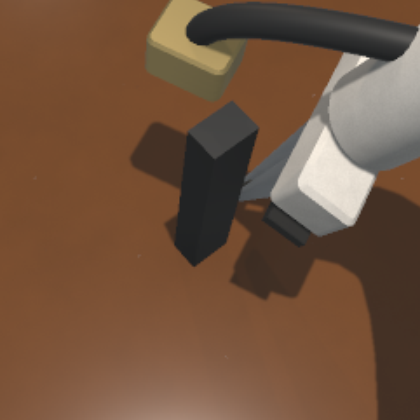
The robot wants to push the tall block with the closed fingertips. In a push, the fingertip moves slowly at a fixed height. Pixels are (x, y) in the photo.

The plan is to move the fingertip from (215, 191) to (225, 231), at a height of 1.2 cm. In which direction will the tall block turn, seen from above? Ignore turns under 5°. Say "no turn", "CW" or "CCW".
CW
